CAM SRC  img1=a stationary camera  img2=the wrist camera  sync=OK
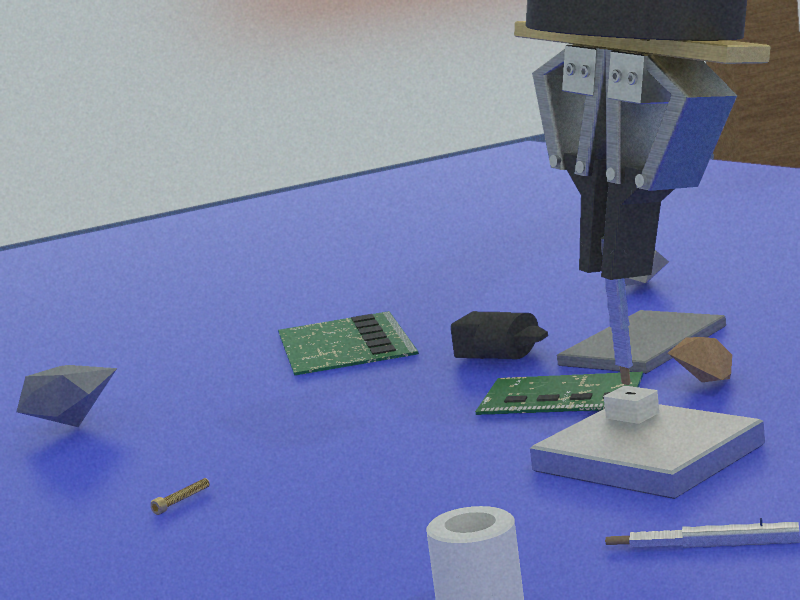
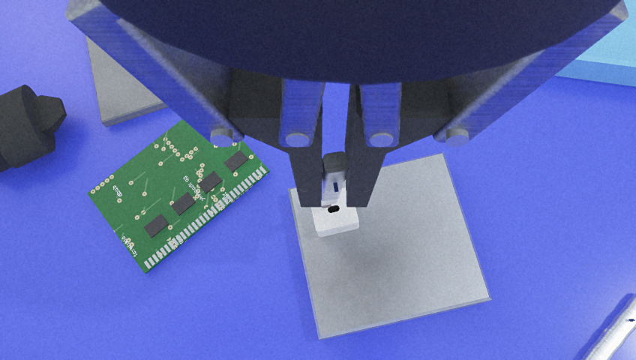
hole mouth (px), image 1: (630, 393)
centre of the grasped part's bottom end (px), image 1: (626, 383)
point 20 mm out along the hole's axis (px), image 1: (625, 343)
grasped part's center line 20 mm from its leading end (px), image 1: (620, 336)
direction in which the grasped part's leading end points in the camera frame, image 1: [0.15, 0.91, 0.39]
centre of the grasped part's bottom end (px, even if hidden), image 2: (326, 205)
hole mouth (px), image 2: (333, 209)
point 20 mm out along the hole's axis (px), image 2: (329, 191)
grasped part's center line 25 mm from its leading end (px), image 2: (329, 191)
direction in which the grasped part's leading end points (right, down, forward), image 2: [-0.02, 0.23, 0.97]
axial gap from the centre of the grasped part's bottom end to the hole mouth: 3.4 mm
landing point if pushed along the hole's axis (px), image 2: (326, 208)
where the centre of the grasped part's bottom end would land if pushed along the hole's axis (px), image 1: (626, 391)
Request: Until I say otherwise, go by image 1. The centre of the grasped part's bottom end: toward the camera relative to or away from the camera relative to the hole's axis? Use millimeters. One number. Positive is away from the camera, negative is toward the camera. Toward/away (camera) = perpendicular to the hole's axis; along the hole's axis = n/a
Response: 2.2
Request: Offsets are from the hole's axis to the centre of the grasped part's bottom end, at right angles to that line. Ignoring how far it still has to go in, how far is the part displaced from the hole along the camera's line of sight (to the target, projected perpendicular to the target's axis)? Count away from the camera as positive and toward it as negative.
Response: +2.2 mm
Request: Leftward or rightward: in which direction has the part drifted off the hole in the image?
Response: Leftward
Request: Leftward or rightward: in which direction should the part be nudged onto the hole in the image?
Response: Rightward
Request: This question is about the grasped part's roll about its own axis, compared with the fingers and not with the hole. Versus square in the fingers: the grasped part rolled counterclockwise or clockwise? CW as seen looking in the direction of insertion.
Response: counterclockwise
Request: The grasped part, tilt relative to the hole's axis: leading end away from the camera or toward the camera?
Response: away
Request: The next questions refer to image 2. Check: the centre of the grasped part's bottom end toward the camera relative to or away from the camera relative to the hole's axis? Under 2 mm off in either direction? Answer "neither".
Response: neither
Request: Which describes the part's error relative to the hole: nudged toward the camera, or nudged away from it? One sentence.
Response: It's nudged away from the camera.
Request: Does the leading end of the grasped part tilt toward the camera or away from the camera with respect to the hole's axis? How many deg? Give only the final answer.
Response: 8° away
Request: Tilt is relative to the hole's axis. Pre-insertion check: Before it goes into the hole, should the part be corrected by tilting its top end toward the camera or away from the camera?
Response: Its top end should be tilted 8° away from the camera.
